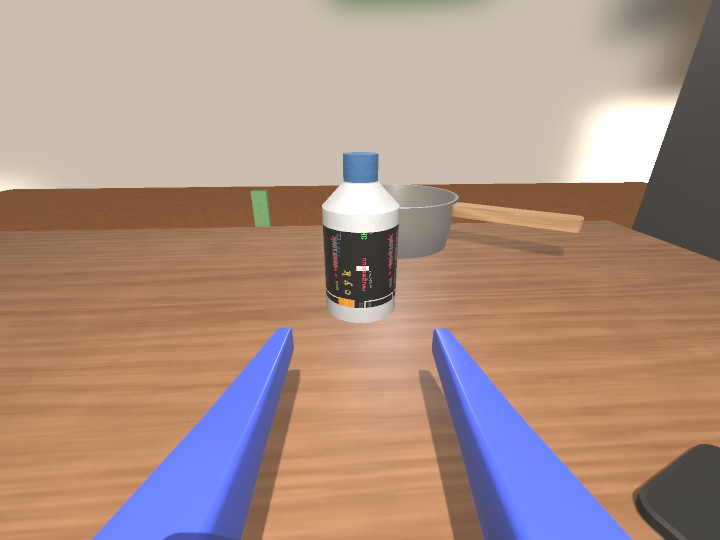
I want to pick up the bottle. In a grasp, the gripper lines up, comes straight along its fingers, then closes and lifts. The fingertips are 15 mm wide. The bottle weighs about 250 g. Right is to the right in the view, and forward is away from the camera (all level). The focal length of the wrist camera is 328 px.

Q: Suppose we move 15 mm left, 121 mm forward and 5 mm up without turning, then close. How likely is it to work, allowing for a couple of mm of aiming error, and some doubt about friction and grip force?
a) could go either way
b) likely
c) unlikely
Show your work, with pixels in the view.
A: Open fingertips: [302, 248] and [386, 248]
Their height above the table: 60 mm
Way in: a finger hits the bottle at [388, 259].
Answer: c

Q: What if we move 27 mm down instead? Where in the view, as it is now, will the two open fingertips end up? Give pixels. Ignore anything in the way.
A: [297, 378] and [428, 379]

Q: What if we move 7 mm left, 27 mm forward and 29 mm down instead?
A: [294, 350] and [409, 350]

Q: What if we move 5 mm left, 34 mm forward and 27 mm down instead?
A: [299, 341] and [411, 341]
